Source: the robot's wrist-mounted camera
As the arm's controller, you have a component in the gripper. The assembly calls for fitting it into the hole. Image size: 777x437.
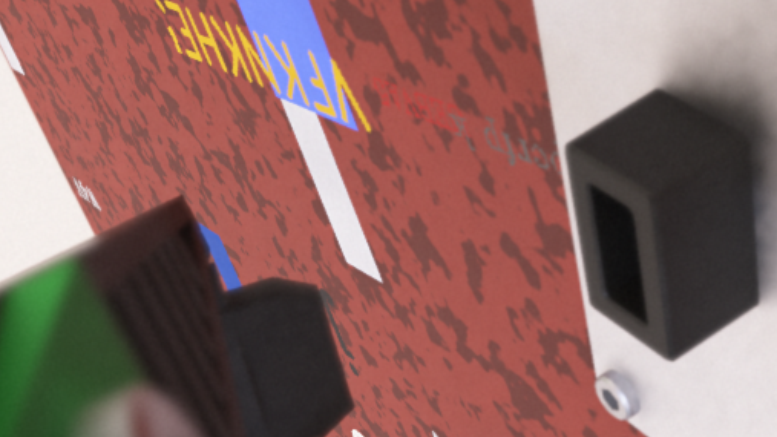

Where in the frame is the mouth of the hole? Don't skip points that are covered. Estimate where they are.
x=617, y=256

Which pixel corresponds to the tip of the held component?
x=335, y=346

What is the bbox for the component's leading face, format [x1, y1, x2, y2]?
[316, 283, 355, 409]

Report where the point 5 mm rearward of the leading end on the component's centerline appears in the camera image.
x=278, y=363

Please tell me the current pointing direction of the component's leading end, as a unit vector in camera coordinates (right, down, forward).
[0.95, -0.30, -0.05]

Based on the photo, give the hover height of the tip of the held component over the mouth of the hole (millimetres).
27.2 mm

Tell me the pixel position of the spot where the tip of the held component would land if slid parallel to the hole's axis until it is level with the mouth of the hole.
x=591, y=185

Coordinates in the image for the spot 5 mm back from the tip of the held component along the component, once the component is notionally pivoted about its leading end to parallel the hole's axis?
x=286, y=377

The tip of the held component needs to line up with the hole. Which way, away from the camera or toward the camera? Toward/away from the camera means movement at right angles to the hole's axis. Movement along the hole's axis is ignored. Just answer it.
away

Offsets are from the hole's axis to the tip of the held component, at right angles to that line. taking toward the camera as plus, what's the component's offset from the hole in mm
+3.2 mm

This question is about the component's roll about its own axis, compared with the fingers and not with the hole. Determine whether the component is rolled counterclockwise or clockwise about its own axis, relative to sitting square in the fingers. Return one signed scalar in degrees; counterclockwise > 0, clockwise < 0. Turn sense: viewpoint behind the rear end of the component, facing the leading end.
1.5

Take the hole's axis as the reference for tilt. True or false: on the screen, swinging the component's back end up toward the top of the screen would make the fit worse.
True

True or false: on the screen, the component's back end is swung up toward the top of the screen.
True

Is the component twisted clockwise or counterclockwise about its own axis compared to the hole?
counterclockwise

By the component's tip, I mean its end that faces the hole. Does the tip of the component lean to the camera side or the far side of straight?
It leans to the camera side, by 14.0°.

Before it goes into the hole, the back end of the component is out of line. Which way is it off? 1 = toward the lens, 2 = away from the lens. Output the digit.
2

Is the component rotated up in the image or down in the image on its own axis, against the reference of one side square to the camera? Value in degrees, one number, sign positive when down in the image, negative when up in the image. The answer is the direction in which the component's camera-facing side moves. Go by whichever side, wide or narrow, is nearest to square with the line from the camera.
18.5
